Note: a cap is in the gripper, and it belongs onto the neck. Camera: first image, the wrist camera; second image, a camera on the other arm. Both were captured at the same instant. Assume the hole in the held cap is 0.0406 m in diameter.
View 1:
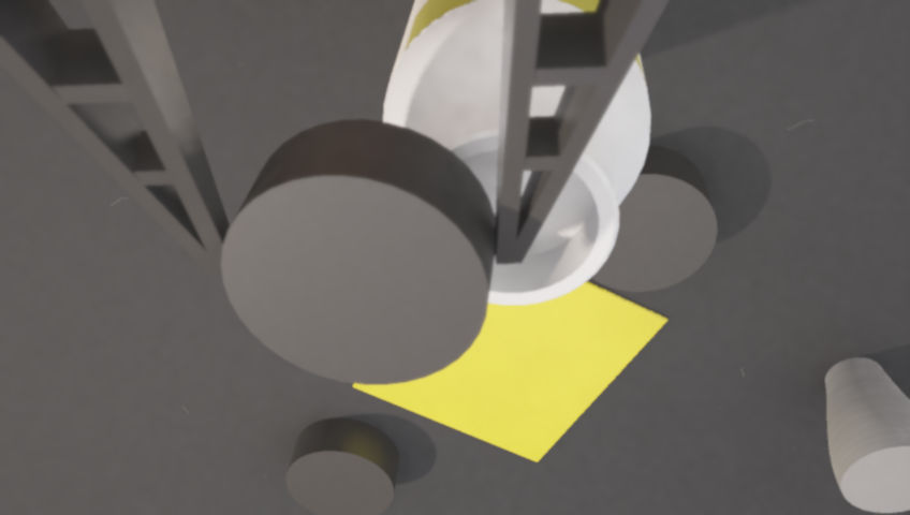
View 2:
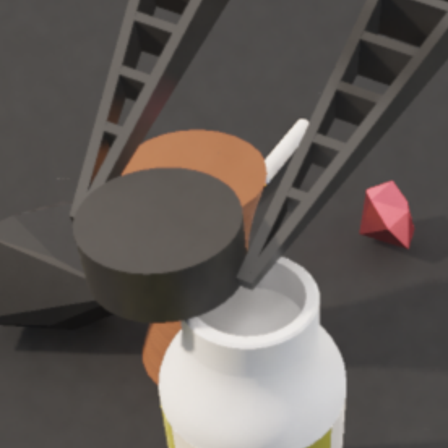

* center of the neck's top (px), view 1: (510, 225)
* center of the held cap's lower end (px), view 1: (374, 227)
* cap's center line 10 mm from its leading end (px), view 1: (363, 261)
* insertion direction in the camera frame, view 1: [0.08, -0.60, 0.79]
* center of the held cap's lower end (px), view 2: (167, 267)
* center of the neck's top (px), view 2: (248, 295)
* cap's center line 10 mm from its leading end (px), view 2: (162, 240)
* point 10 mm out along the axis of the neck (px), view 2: (247, 268)
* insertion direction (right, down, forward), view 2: [-0.03, 0.64, 0.76]
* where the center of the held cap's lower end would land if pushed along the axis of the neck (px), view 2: (168, 273)
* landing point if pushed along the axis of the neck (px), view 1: (375, 221)
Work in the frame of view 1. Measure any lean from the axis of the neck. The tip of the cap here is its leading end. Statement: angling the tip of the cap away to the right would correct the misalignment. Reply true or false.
false
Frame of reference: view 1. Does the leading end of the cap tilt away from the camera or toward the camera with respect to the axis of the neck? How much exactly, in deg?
1° toward
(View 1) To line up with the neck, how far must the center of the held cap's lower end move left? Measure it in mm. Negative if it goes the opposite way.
-24.5
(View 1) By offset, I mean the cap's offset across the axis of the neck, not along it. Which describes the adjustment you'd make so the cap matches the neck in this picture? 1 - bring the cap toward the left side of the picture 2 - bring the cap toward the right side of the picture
2
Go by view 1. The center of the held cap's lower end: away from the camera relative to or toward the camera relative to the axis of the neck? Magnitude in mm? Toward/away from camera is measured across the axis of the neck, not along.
3.9 mm away
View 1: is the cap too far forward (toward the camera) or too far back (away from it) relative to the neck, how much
too far back, 3.9 mm
